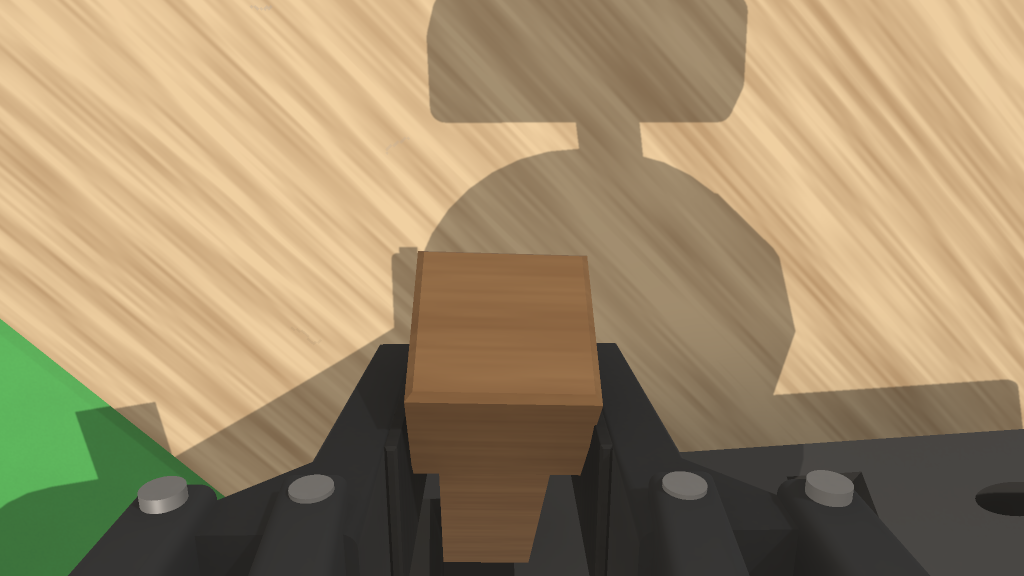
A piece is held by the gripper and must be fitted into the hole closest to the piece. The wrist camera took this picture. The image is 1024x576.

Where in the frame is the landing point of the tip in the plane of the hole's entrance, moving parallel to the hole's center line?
(488, 532)
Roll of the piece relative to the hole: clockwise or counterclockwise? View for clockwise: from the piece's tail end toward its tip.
clockwise
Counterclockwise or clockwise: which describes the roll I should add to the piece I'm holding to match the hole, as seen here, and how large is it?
Counterclockwise, 2.6°.
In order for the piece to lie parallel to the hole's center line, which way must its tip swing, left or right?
right
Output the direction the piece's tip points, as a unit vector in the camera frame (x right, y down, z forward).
[-0.06, 0.63, 0.78]
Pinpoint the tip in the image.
(486, 520)
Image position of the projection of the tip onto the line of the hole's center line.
(468, 524)
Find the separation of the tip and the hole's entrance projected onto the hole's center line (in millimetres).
8 mm
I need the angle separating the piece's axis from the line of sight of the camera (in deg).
20.1 degrees
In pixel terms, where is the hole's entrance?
(471, 536)
